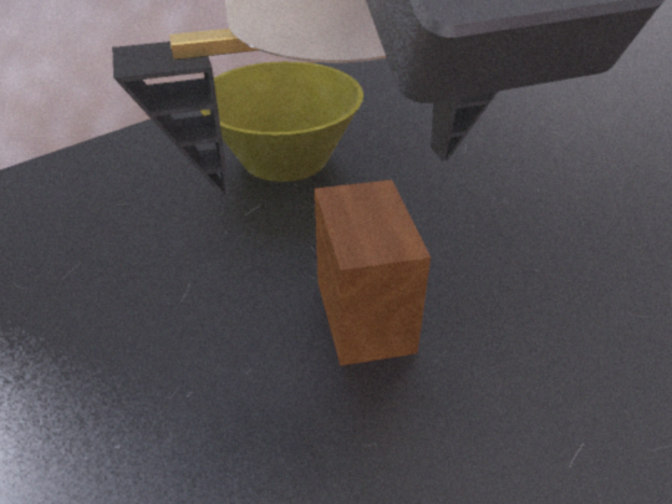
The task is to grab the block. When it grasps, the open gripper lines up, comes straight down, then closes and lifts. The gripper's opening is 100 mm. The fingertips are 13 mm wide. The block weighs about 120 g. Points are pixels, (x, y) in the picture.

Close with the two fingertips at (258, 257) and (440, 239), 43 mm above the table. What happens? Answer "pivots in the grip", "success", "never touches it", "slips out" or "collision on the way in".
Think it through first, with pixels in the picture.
Way in: clear.
The fingers overlap it by 25 mm from their tips.
Width at the pads: 43 mm
Once gripped, the pads press on it head-on.
Weight: about 120 g
Center of mass: (366, 271), 9 mm horizontally from the middle of where it's gripped
The pads can hold that.
Answer: success
